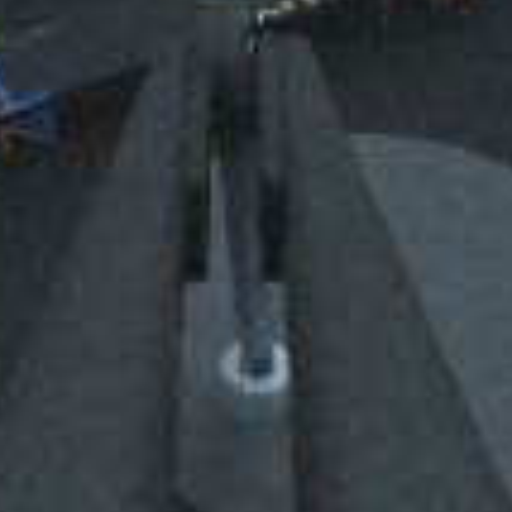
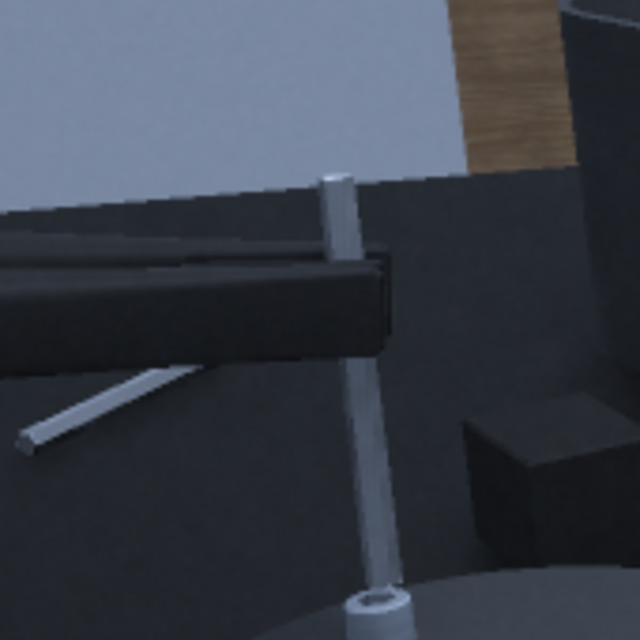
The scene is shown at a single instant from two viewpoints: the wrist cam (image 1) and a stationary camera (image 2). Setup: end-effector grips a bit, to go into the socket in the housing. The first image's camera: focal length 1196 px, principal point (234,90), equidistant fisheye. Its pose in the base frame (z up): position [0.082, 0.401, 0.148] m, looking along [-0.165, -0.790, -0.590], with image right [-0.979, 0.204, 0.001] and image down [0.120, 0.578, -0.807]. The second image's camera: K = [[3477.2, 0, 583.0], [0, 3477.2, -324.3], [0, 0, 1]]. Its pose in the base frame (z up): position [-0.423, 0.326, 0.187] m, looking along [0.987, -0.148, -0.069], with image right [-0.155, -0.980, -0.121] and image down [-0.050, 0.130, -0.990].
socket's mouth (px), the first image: (257,364)
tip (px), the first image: (257,347)
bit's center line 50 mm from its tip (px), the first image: (227,32)
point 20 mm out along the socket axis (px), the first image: (259,257)
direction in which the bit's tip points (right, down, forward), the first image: [0.07, 0.80, 0.59]
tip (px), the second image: (384,584)
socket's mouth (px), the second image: (376,598)
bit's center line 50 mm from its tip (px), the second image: (341,232)
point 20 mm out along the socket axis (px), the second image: (358,460)
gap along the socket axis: 1.9 mm
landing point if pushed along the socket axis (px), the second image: (386,597)
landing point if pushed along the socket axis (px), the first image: (257,357)

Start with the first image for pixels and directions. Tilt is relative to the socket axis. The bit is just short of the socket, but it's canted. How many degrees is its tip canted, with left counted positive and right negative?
-4°

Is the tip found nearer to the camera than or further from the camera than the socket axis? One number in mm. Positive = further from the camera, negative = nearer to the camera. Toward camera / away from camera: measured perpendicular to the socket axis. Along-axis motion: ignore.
1.4

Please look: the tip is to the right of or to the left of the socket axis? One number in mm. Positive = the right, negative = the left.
-0.1

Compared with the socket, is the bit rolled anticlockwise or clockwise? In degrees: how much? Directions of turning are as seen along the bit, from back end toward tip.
Unclear from this view: somewhere between 4 degrees clockwise and 25 degrees anticlockwise. I'd look again from closer, or from another side.

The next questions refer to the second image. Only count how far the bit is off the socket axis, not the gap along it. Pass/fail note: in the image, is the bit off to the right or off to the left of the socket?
Off to the right
